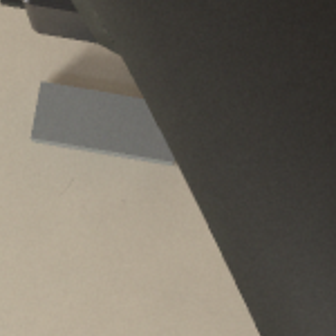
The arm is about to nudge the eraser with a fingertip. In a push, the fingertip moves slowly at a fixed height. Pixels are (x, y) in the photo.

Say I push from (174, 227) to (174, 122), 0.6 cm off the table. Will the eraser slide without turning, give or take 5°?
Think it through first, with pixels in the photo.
In the photo, it goes mostly up.
The center of mass is at (107, 124).
The push's line passes right of the center of mass.
Pushing up, right of the center of mass, turns it counterclockwise.
Answer: No
